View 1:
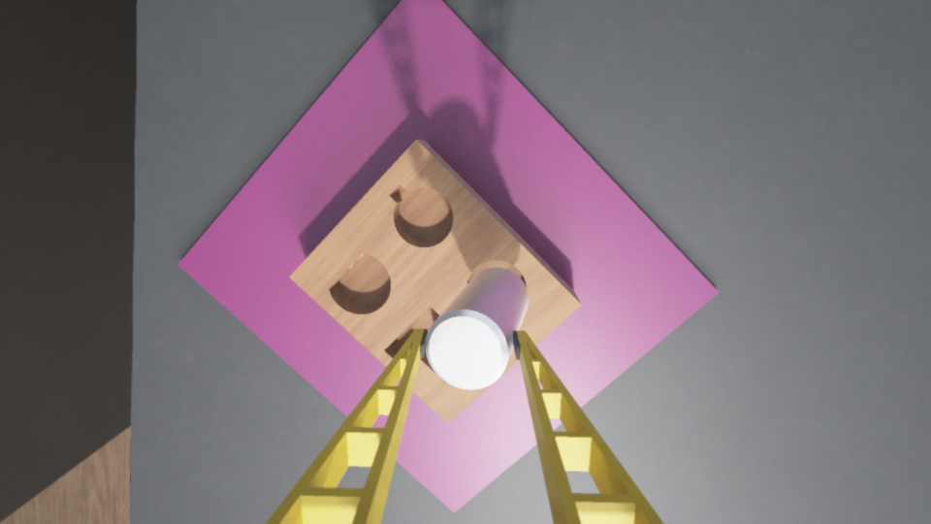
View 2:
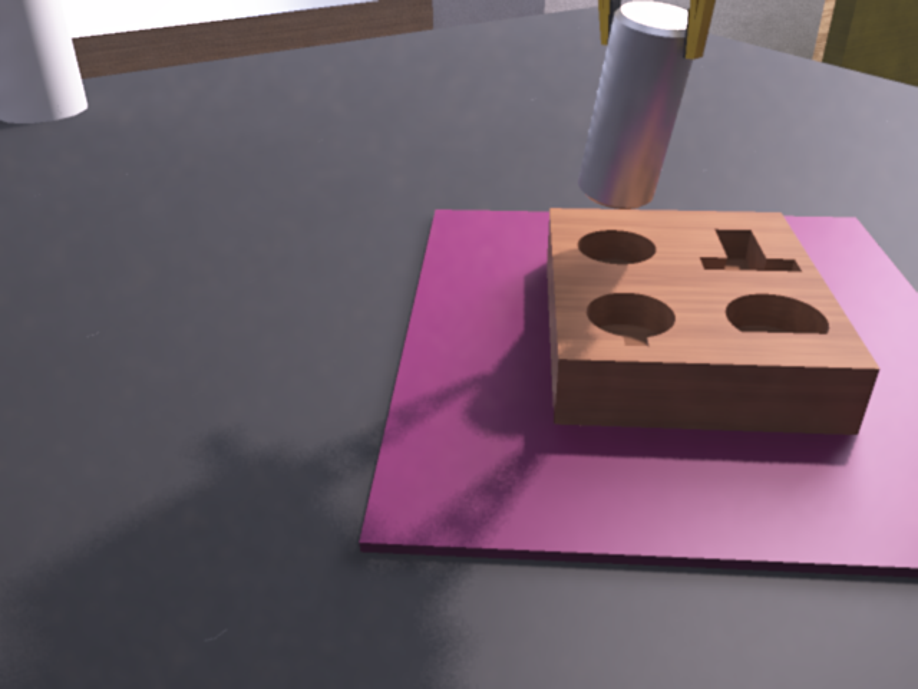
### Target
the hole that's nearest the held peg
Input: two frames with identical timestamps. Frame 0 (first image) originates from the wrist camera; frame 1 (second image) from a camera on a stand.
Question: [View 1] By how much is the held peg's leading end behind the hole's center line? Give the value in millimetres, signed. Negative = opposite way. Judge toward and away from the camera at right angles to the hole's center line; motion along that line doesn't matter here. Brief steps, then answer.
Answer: View 1: tip at (497, 296), hole at (496, 289)
View 2: tip at (614, 192), hole at (616, 246)
Let g be the gap along the axis, d the offset away from view 1's camera, and s the offset to the right in view 1
s ≈ 0.9 mm
In view 1 it looks 3.4 mm out along the axis: 0.28 g + 0.96 d - 0.01 s = 3.4
In view 2 it looks 21.7 mm out along the axis: 0.9 g + 0.35 d + 0.27 s = 21.7
Solving: g = 25.3 mm, d = -3.8 mm
So: -3.8

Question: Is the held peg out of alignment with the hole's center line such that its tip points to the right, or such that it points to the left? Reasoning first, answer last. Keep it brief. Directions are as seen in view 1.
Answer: Tip at (497, 296)
50 mm back along its center line: (476, 332)
If it were straight, that would be at (497, 333)
The difference has a component of 20.9 px to the left
At about 2.52 px/mm, that's 20.9 / 2.52 = 8.3 mm
Its tail end leans asin(8.3 / 50) = 10° that way, so its tip points to the right
So: right
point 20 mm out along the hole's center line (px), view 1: (496, 300)
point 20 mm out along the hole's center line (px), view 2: (621, 202)
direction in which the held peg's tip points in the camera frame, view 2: [-0.10, 0.76, 0.64]
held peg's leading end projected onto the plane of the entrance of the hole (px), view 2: (609, 248)
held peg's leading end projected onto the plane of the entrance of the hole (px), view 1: (498, 283)

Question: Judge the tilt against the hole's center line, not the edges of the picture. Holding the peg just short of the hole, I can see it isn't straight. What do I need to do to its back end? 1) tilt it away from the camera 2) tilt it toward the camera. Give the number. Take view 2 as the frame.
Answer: 1

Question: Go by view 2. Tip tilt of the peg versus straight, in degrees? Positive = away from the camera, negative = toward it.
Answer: +6°
